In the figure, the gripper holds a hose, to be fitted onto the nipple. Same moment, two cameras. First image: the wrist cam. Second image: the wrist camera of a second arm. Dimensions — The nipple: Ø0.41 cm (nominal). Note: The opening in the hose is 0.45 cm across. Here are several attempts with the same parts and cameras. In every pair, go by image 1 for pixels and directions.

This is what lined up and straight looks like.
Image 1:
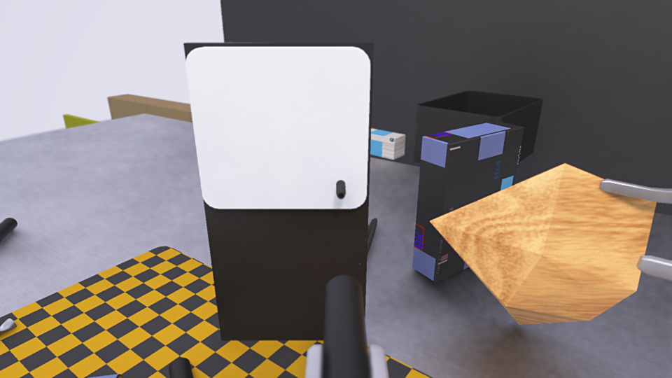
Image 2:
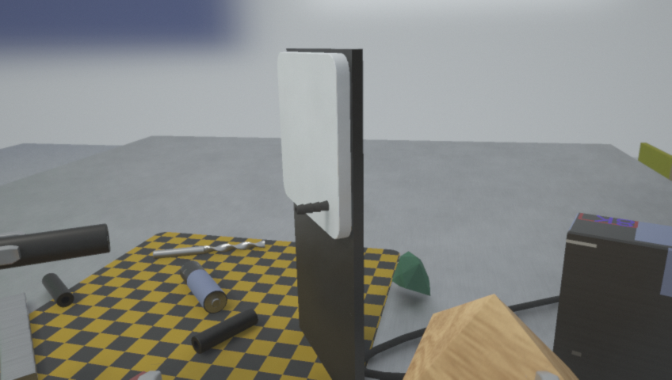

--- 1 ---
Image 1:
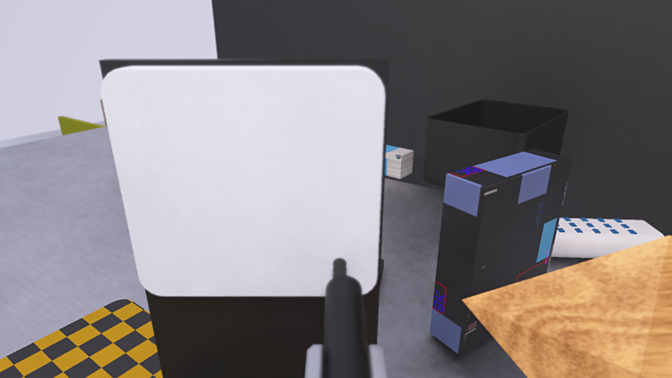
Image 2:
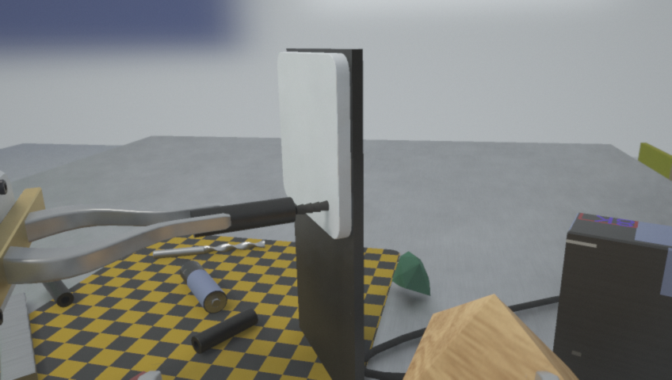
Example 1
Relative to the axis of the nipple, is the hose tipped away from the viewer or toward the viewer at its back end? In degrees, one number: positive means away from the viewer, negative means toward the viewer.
0
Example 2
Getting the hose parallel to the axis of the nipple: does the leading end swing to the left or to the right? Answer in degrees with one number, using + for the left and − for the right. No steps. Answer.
0
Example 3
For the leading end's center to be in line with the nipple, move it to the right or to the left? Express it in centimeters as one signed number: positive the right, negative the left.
-0.10
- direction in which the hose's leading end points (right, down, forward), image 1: [0.00, -0.37, 0.93]

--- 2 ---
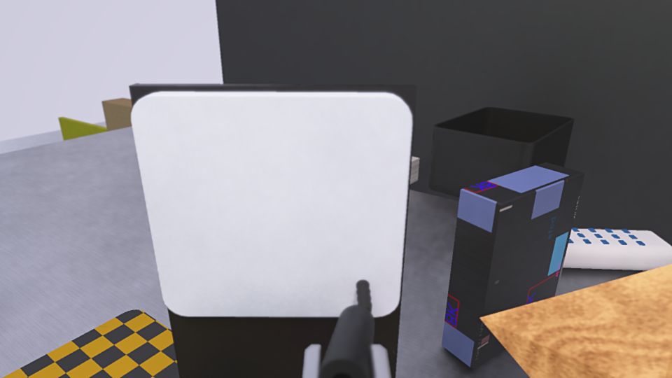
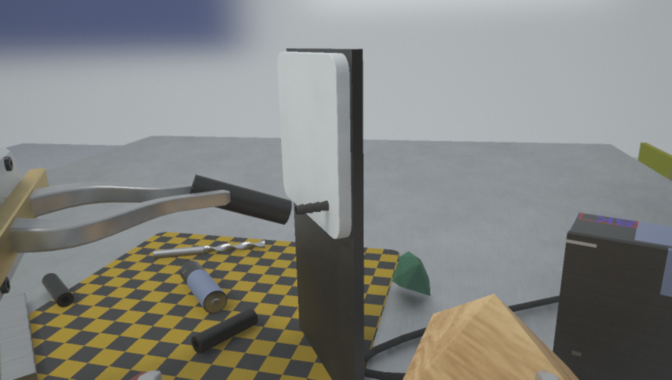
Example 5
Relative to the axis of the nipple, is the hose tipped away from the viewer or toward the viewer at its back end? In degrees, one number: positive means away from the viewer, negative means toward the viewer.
-22
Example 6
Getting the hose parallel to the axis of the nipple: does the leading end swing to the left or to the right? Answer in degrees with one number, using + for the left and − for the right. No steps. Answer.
5
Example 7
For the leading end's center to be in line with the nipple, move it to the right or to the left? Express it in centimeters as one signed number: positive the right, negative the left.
0.26
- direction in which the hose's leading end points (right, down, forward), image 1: [0.12, -0.01, 0.99]
